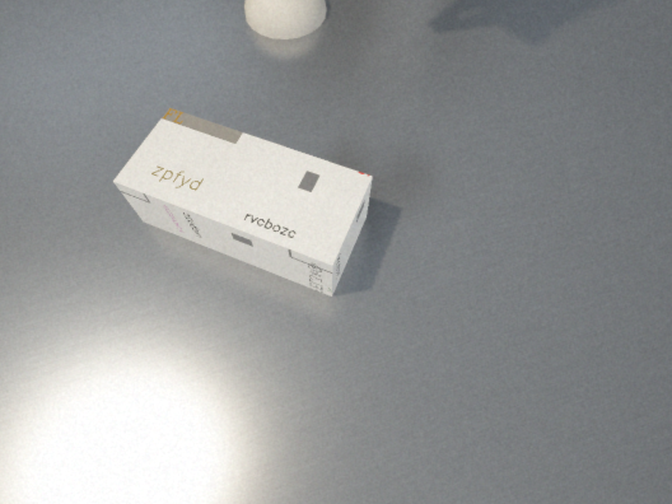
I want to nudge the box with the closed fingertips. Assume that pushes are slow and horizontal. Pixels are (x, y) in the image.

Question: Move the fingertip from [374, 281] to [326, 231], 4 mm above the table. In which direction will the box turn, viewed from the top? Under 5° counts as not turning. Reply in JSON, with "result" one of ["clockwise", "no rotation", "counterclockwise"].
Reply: {"result": "counterclockwise"}
